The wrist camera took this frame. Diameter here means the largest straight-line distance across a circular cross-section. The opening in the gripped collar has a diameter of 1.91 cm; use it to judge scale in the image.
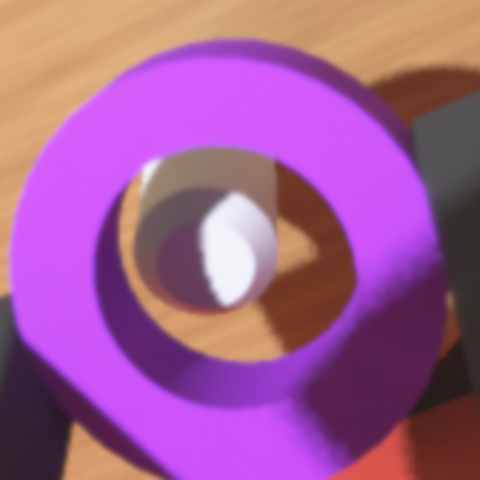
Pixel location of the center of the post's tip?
(204, 265)
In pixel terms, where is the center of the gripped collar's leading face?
(239, 239)
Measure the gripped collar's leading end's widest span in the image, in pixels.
413 px
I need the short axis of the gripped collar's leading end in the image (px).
389 px
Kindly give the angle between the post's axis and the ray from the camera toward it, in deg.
32.4°
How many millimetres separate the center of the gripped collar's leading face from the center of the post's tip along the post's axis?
4 mm
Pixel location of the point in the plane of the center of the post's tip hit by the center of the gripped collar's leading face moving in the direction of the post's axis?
(240, 211)
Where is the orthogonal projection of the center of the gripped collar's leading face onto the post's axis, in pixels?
(202, 295)
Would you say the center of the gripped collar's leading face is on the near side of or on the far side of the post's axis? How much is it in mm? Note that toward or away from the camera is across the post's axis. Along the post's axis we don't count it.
near side, 5 mm
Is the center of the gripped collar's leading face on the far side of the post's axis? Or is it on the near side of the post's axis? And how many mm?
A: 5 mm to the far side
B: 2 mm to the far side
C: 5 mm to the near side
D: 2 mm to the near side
C
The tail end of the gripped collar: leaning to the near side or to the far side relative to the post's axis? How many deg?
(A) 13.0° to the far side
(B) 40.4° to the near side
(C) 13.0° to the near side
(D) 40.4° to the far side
C
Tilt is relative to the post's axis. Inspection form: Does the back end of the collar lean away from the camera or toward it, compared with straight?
The back end leans 13.0° toward the camera.
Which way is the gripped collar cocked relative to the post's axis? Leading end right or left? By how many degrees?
right, 8.3°
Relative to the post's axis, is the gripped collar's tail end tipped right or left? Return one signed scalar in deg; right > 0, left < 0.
-8.3
